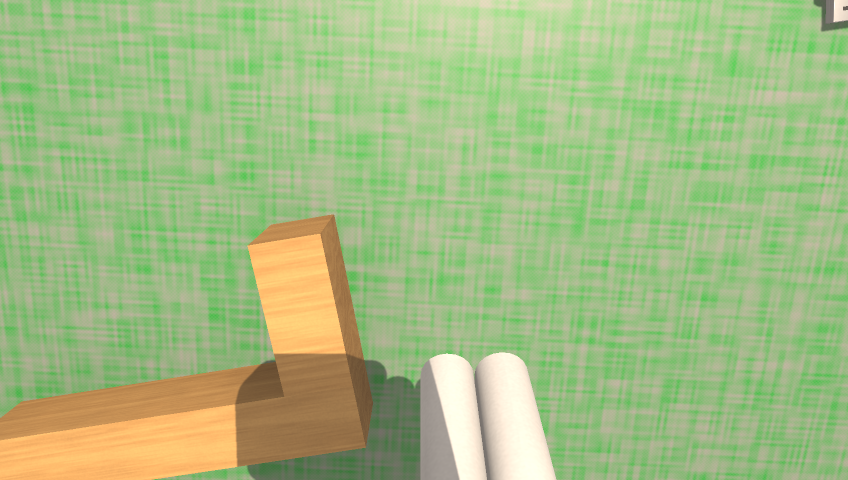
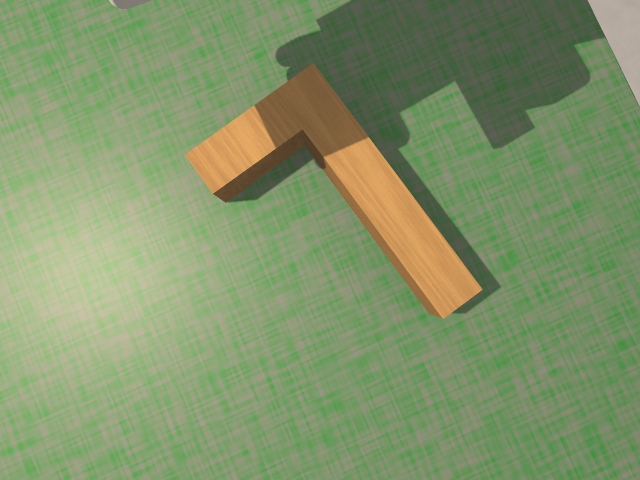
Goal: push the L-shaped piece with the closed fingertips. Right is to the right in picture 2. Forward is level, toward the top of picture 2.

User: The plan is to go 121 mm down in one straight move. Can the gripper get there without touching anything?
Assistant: No
